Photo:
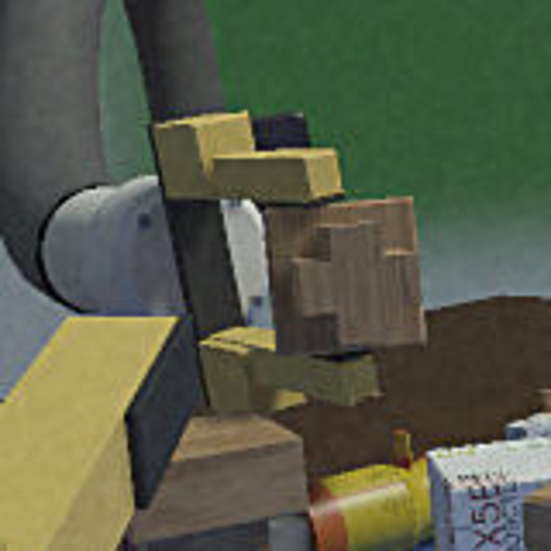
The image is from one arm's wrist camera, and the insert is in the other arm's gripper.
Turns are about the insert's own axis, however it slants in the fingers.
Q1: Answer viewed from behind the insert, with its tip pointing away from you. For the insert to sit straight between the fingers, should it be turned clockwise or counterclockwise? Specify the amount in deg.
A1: Clockwise, 6°
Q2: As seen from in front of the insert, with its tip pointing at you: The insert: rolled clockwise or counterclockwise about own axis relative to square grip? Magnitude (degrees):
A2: Clockwise, 6°
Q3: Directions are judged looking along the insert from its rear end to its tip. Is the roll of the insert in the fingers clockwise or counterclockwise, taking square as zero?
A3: Counterclockwise
